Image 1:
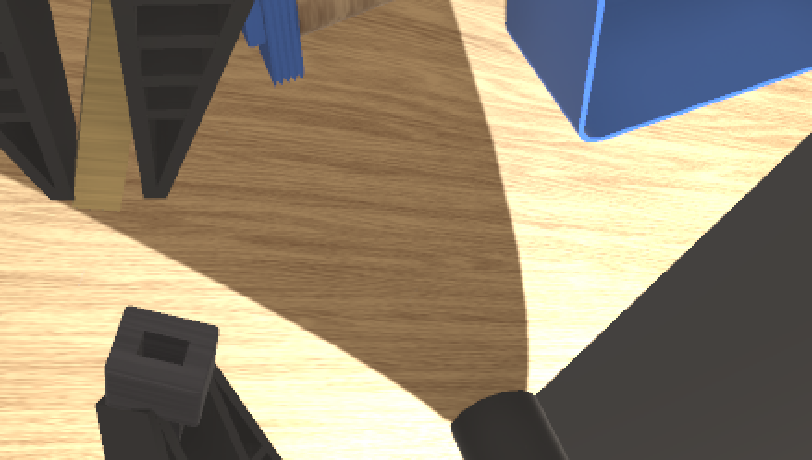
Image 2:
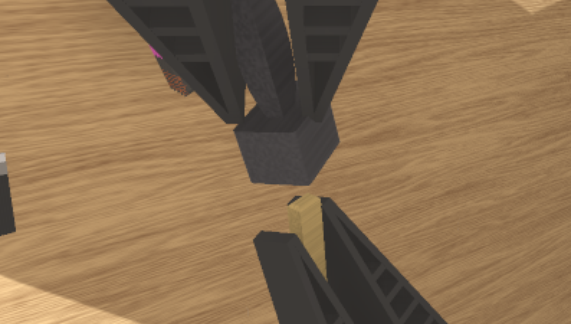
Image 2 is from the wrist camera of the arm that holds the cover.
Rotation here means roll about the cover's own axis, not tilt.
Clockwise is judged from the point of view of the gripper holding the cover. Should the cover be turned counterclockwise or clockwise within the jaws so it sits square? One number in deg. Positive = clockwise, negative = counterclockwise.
-22
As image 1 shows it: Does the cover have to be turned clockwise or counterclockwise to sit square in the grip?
Clockwise
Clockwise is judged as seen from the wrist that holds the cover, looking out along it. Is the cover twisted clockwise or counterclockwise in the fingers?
Clockwise
